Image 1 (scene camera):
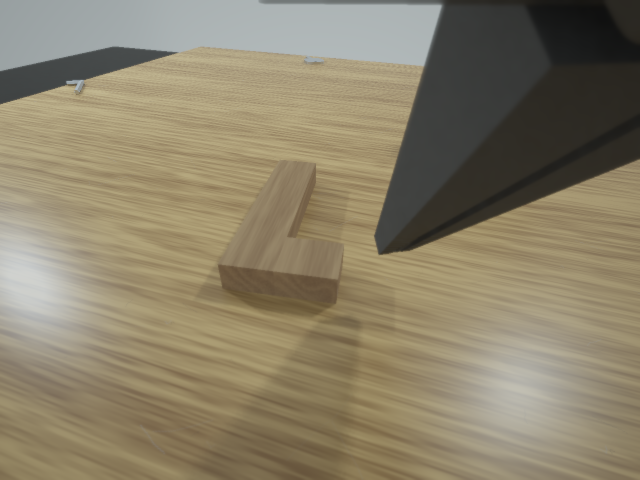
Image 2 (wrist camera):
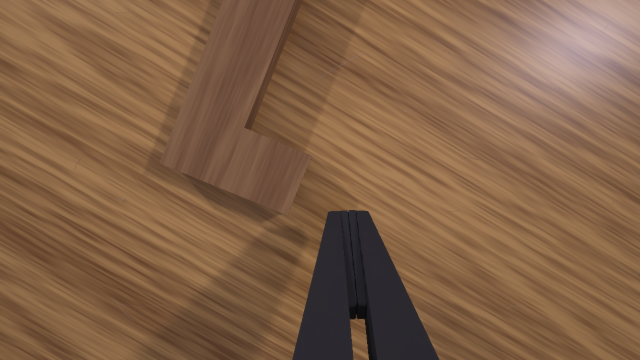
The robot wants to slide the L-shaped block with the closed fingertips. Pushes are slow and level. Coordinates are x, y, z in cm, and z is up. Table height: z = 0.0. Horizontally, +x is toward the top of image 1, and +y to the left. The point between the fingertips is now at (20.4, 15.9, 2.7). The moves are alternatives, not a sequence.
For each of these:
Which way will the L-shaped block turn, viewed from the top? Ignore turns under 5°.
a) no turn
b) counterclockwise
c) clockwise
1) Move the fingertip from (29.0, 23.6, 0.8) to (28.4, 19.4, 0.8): c
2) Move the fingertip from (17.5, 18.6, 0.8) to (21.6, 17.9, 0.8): b
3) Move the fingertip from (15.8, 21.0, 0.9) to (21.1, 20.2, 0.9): a
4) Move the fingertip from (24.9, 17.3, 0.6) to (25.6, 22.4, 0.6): b
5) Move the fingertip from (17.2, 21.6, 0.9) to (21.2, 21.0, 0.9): a
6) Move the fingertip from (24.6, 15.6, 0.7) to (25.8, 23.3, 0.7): b
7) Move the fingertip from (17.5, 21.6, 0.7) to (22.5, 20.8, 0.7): a
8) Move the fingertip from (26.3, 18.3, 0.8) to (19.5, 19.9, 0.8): c
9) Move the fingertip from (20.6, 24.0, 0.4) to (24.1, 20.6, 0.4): b
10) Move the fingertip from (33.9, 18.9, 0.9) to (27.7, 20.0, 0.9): a
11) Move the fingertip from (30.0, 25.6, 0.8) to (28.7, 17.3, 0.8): c
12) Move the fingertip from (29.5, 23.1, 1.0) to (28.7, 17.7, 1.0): c
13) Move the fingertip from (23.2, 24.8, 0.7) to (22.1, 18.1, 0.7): b
